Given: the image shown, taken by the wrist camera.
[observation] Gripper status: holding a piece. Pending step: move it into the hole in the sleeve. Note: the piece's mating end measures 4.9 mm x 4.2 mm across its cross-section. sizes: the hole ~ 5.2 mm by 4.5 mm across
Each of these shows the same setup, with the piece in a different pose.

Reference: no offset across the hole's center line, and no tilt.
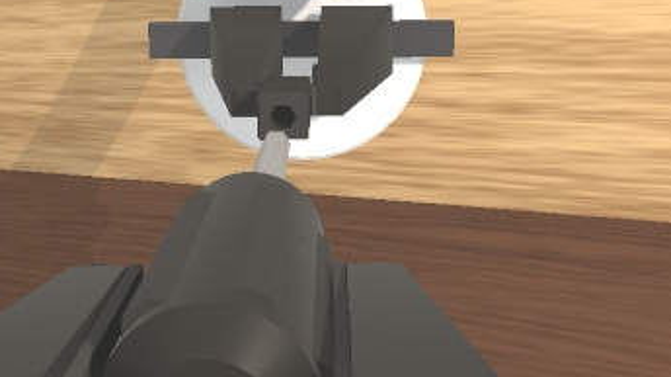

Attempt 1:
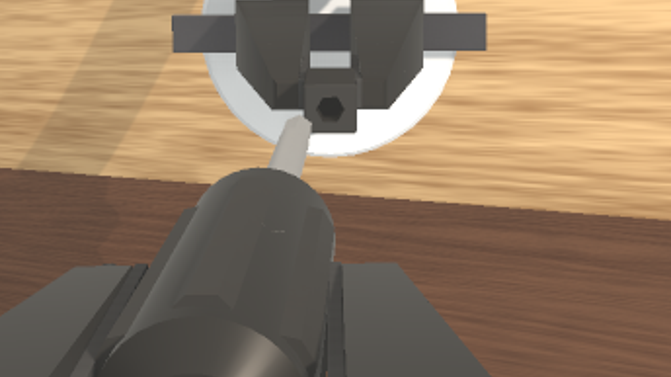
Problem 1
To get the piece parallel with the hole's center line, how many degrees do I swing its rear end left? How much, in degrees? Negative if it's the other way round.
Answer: -3
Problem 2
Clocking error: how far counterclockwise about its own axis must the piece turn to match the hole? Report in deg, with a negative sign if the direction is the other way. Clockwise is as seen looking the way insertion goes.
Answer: -23
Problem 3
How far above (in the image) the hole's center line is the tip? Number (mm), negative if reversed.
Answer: -1

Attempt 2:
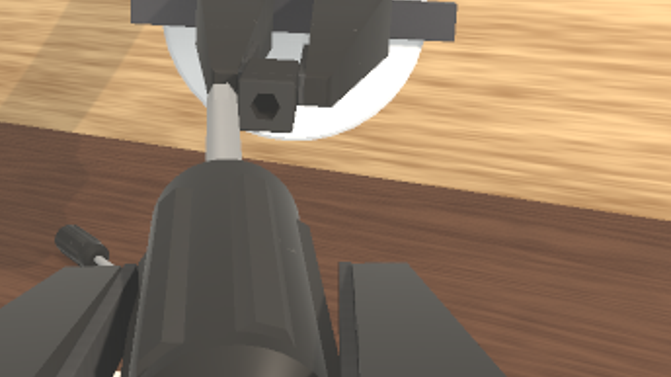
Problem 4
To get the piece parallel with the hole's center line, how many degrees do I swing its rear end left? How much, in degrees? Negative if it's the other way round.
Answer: 6
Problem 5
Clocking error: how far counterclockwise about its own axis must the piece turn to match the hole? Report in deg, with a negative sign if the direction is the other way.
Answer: -6
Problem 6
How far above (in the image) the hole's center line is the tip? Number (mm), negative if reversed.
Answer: 3

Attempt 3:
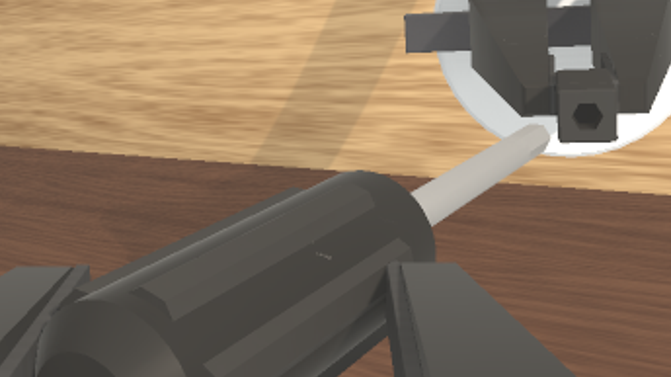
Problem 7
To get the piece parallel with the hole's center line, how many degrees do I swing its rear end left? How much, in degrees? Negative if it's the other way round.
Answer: -19
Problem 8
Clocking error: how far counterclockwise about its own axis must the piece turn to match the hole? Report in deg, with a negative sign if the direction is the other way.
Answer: -1
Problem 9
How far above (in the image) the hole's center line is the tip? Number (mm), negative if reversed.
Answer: -1

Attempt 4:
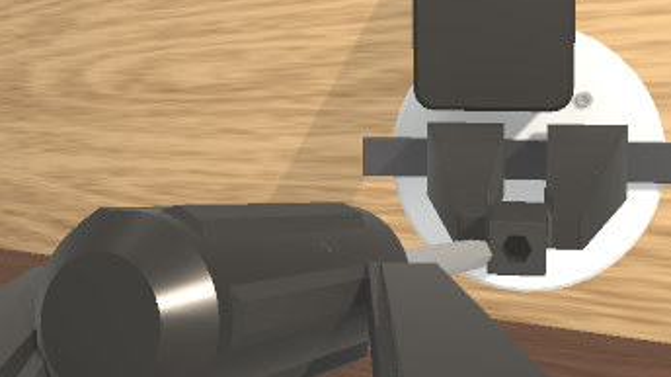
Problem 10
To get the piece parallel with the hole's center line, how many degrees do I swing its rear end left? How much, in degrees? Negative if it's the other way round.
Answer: -13
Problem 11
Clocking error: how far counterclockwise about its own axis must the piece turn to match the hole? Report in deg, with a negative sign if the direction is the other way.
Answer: 3
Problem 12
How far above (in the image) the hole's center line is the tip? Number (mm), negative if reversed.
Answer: 0

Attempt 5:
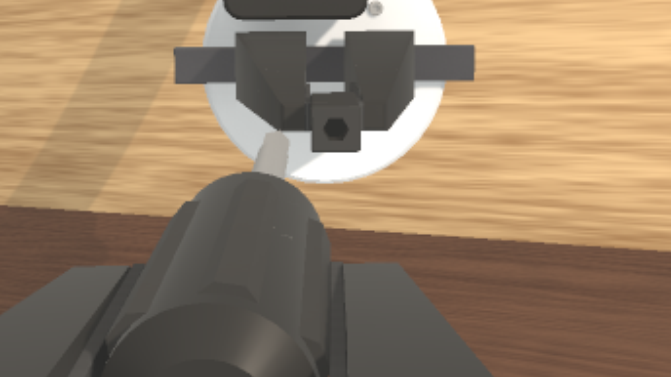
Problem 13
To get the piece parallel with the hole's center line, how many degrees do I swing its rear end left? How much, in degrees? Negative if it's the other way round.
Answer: -1
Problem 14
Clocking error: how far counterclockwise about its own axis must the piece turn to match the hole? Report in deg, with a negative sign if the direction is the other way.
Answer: -13
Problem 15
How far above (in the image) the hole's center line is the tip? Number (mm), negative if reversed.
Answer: 2

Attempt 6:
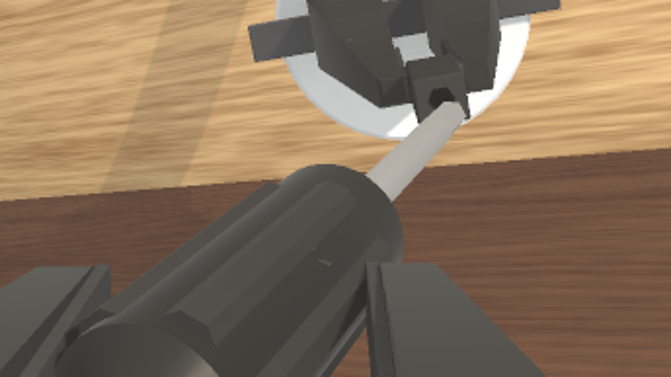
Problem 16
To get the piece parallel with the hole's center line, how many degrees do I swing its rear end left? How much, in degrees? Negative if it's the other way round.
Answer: -19
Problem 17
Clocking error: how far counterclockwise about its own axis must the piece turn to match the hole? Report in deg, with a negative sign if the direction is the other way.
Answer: 10
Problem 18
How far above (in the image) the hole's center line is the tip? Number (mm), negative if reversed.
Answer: 2

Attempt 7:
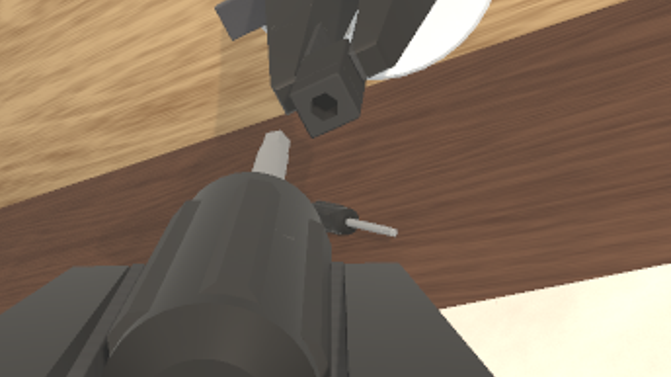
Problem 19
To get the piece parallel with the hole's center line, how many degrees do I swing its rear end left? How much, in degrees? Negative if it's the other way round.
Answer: 2
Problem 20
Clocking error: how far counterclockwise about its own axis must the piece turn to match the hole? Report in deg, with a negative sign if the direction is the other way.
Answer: 14
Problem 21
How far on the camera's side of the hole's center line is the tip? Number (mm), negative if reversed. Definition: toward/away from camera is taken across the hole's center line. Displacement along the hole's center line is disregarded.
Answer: -6
